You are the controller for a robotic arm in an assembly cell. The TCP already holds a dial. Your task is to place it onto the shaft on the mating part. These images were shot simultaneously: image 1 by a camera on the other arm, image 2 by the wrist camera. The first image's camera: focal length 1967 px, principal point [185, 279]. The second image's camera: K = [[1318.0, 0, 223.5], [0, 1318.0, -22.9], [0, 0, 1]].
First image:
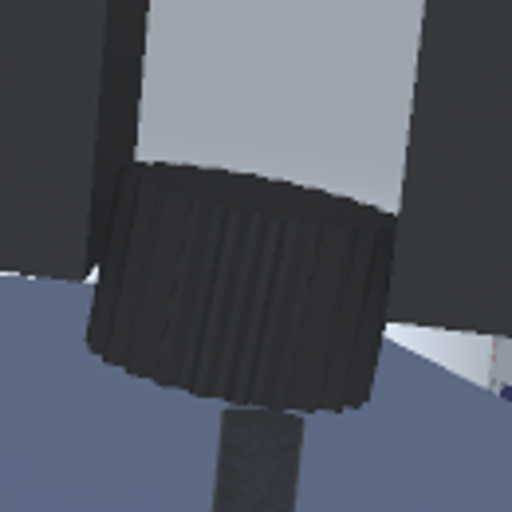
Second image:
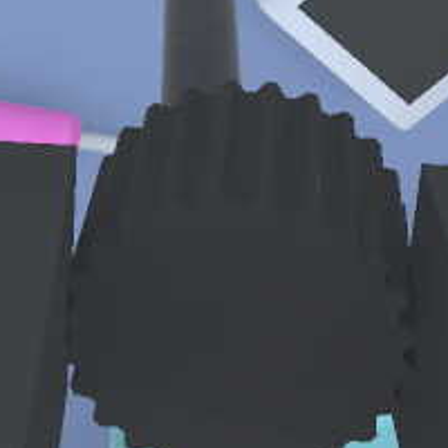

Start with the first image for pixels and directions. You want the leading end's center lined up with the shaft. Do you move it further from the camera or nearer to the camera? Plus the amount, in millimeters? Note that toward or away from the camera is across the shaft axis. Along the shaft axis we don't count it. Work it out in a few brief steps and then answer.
The first image: leading end at [227, 367], shaft at [263, 415]
The second image: leading end at [247, 218], shaft at [202, 179]
Let g be the gap along the axis, d the offset away from the first image's camera, and s the offset to the right in the first image
s ≈ -3.3 mm
In the first image it looks 3.6 mm out along the axis: 0.98 g + 0.18 d = 3.6
In the second image it looks 2.9 mm out along the axis: 0.6 g + 0.8 d + 0.01 s = 2.9
Solving: g = 3.5 mm, d = 1.1 mm
Answer: nearer, 1.1 mm
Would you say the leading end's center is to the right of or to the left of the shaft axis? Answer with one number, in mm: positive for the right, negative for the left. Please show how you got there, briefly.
Leading end at [227, 367], shaft at [263, 415]
Gap along the axis ≈ 3.4 mm
Pushed straight on, it lands at [223, 408]
Its miss has a component of 40.9 px to the left
Scale that way ≈ 12.36 px/mm
Offset = 40.9 / 12.36 = 3.3 mm
Answer: -3.3
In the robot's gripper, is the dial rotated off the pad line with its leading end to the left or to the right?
left
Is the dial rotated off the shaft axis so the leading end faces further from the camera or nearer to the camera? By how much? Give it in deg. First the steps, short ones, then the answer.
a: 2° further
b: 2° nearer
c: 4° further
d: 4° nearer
If it were straight, the dial would be seen about 81° from end-on
It's seen about 77° from end-on
Its tail end leans 81 - 77 = 4° nearer to the camera, so its leading end points further from the camera
Answer: c
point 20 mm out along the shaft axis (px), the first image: [290, 169]
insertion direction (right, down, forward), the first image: [-0.10, 0.99, 0.11]
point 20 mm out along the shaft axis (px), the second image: [205, 370]
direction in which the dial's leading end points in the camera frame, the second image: [0.07, -0.41, 0.91]
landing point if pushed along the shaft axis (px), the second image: [246, 190]
